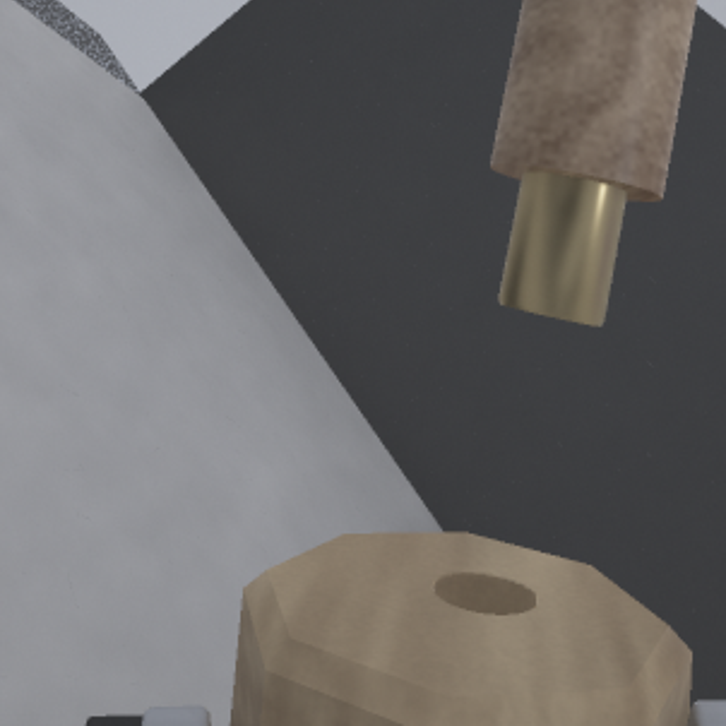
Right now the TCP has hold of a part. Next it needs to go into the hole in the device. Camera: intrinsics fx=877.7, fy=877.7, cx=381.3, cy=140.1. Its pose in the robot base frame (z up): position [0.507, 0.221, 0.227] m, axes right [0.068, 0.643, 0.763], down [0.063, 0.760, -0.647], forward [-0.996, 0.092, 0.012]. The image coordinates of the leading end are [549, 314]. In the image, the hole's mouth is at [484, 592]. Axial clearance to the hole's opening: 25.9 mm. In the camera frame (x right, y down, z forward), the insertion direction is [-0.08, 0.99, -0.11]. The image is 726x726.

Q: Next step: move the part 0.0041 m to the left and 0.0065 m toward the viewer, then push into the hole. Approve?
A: No. That move goes the wrong way. Swing the part's rear end 7 degrees to the left, pivoting on its leading end. Move the part 0.0041 m to the left and 0.0065 m away from the viewer. Then slide it straight in.
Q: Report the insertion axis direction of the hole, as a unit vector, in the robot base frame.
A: [0.17, 0.69, -0.71]
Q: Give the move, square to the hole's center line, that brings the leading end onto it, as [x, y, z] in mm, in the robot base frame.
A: [-7.2, -0.9, -2.5]
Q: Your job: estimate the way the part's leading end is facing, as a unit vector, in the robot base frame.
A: [0.17, 0.59, -0.79]
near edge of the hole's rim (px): [481, 612]
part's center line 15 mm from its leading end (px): [581, 146]
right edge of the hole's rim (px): [536, 599]
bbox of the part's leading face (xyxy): [500, 303, 600, 326]
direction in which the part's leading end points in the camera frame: [-0.21, 0.97, -0.12]
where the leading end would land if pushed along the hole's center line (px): [530, 629]
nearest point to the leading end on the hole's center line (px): [504, 305]
